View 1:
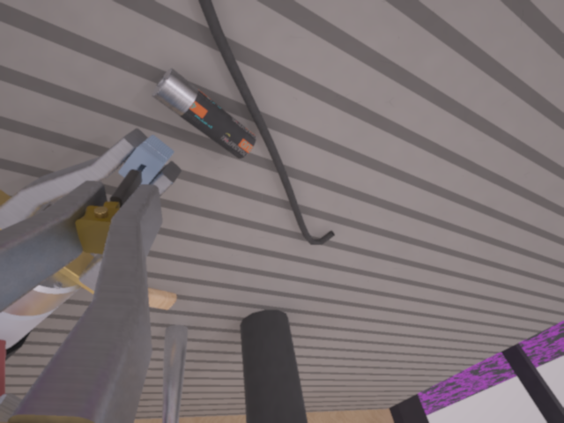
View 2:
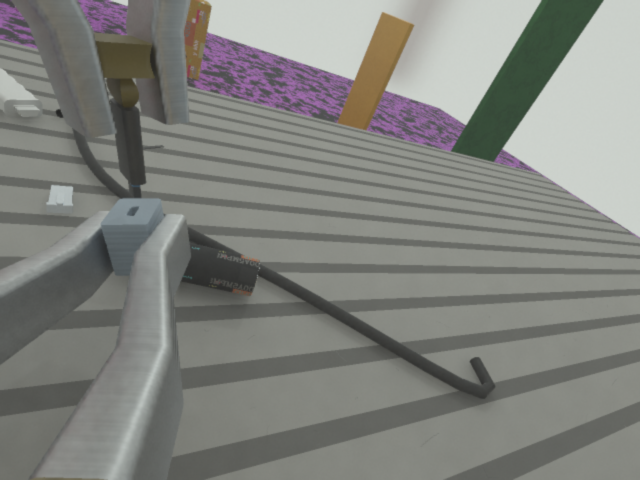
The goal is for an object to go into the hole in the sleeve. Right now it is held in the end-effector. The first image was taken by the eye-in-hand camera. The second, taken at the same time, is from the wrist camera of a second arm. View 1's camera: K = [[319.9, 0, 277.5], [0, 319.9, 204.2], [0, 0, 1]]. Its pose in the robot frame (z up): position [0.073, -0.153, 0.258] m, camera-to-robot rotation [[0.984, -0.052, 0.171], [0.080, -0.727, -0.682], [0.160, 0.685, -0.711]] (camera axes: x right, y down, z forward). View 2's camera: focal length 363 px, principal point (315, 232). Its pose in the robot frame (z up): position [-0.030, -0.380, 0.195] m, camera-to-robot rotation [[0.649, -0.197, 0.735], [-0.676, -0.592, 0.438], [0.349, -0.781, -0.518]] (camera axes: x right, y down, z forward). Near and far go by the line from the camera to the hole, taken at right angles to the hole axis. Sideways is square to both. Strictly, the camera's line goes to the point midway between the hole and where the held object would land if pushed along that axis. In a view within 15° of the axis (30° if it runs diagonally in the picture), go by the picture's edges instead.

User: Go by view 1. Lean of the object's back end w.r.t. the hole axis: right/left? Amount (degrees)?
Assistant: Right, 5°
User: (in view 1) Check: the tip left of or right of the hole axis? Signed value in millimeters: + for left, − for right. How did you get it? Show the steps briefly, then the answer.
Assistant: Tip at (139, 175), hole at (140, 169)
Gap along the axis ≈ 6.5 mm
Pushed straight in, it lands at (144, 170)
Its miss has a component of 3.8 px right
Scale that way ≈ 1.92 px/mm
Offset = 3.8 / 1.92 = 2.0 mm
Answer: -2.0
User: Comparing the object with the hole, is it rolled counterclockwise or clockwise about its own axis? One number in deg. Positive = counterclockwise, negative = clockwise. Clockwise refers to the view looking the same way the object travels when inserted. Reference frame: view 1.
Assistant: 34
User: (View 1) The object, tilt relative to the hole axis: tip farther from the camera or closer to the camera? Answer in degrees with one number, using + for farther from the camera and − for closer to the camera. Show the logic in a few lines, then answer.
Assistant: If it were straight, the object would be seen about 33° from end-on
It's seen about 34° from end-on
Its back end leans 34 - 33 = 1° farther from the camera, so its tip points closer to the camera
Answer: -1
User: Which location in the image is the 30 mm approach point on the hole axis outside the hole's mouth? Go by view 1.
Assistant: (116, 193)
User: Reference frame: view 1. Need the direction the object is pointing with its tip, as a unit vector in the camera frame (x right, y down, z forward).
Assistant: [-0.05, -0.55, 0.83]
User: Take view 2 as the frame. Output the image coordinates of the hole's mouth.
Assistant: (132, 210)
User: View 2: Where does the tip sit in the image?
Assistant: (135, 194)
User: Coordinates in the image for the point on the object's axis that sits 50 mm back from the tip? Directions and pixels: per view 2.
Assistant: (117, 49)
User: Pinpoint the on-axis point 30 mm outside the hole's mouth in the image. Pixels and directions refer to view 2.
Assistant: (114, 133)
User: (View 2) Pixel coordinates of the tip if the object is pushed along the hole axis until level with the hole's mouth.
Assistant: (138, 210)
